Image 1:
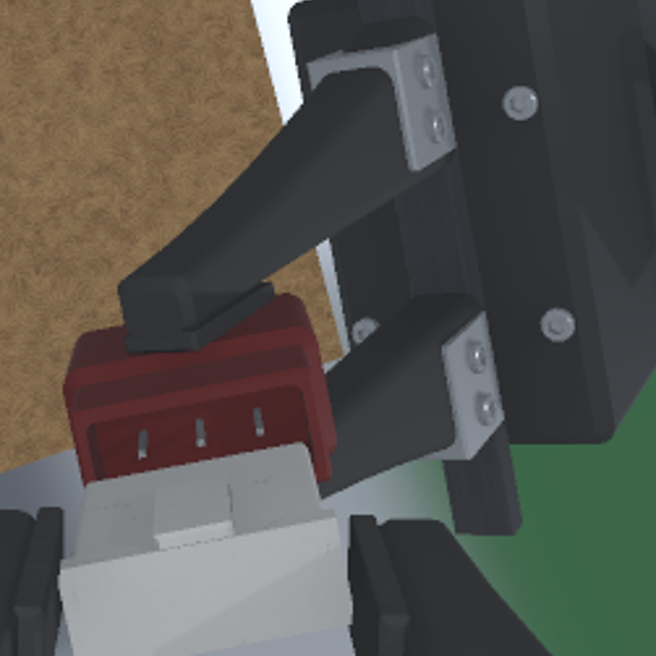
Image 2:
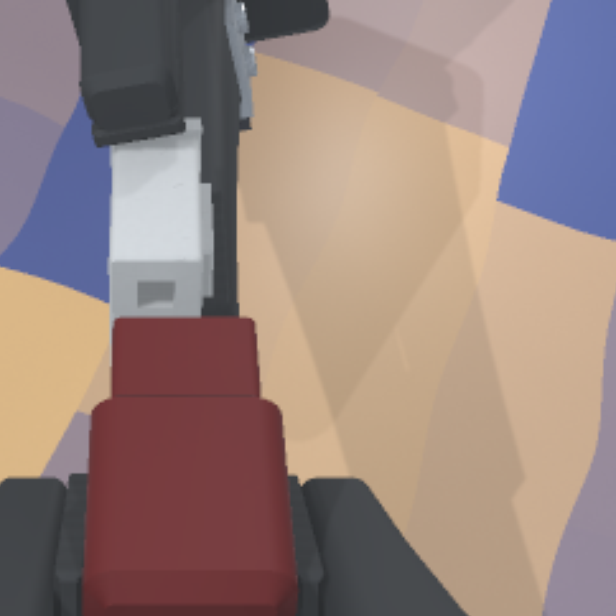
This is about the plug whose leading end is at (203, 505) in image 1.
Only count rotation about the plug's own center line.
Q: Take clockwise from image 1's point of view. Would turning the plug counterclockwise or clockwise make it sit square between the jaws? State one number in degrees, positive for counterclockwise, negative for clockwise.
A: -13
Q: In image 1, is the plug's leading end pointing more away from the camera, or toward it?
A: away
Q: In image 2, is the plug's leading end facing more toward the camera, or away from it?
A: toward
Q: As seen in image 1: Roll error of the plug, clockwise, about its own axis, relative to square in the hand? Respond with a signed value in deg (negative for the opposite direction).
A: -13
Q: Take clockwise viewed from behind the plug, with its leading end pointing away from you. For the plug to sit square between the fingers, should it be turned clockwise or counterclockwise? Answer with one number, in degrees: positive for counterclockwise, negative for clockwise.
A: -13
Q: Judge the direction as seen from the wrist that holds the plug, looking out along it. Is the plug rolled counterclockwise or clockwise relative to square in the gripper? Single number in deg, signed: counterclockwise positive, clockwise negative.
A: 13
